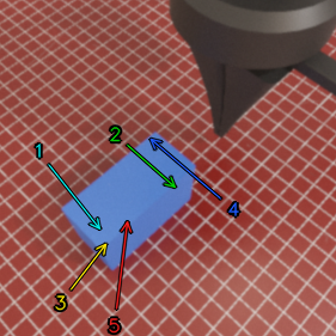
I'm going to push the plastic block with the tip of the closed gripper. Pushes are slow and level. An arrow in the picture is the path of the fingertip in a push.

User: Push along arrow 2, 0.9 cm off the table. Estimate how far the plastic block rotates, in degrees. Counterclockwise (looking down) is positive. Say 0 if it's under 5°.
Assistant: -41
